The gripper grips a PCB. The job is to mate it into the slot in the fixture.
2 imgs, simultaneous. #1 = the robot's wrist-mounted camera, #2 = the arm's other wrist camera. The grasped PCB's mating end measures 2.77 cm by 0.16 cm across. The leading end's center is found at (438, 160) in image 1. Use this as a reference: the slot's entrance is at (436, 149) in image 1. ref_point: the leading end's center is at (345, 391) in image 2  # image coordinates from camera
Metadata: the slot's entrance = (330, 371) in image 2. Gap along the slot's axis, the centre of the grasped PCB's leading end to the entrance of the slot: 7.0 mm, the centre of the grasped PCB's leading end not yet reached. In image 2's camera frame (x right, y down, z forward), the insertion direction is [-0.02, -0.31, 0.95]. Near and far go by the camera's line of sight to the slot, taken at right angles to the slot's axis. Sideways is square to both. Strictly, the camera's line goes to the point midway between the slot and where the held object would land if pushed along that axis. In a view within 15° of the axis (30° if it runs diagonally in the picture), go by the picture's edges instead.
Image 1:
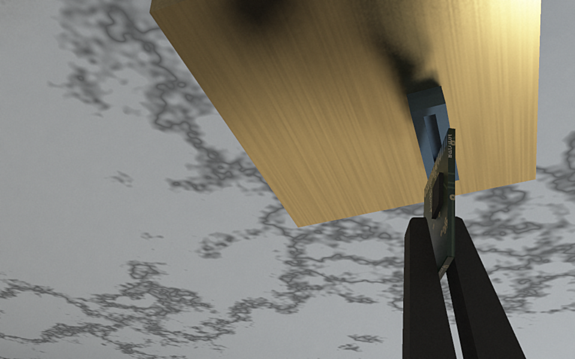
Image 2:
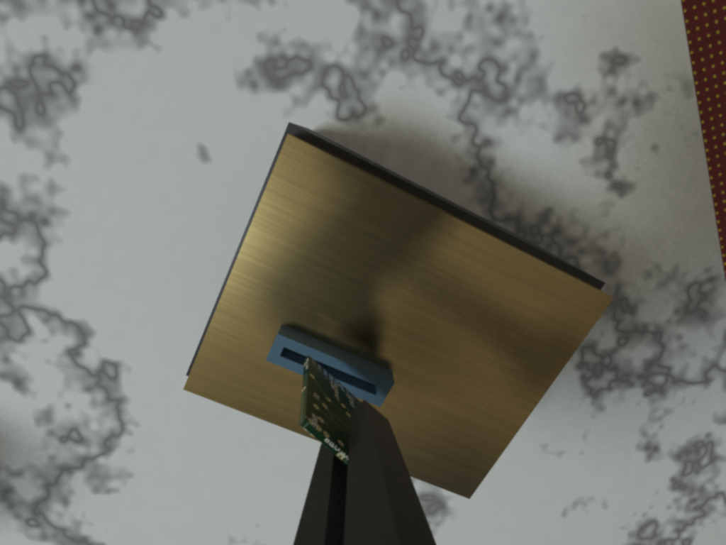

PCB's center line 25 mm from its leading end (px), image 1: (436, 248)
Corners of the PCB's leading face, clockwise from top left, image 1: (448, 127), (455, 128), (430, 189), (424, 188)
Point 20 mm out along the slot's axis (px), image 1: (451, 212)
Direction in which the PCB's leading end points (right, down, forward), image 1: [0.16, -0.84, 0.52]
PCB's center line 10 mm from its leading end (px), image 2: (348, 409)
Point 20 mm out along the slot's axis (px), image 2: (325, 418)
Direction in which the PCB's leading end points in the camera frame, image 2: [-0.12, -0.14, 0.98]
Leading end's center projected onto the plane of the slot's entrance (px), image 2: (346, 377)
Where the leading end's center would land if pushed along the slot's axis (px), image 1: (433, 139)
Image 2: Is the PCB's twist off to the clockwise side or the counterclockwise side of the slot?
clockwise
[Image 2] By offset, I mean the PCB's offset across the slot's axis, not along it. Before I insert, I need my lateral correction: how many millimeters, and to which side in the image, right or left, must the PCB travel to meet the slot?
4.3 mm, left
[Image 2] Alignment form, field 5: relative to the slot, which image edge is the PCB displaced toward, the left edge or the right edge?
Right edge
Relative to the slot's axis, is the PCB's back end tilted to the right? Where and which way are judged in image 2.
Yes
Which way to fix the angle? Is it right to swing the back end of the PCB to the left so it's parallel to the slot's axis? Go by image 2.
Yes
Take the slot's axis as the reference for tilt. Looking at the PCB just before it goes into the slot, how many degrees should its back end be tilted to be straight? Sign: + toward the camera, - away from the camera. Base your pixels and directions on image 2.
-10.4°
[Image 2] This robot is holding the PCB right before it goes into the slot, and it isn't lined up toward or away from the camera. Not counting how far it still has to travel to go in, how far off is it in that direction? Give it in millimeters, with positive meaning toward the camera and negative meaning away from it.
-1.4 mm
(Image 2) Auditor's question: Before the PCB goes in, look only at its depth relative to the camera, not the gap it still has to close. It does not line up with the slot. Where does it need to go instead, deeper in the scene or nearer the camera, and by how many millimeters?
Nearer the camera, 1.4 mm
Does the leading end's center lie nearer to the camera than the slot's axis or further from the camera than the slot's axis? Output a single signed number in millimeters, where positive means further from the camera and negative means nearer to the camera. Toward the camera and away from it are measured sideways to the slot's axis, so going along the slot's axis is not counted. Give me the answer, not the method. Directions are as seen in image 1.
-4.5
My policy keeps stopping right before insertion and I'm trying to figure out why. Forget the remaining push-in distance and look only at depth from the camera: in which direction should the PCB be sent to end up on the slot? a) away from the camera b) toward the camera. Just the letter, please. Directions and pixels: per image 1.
a
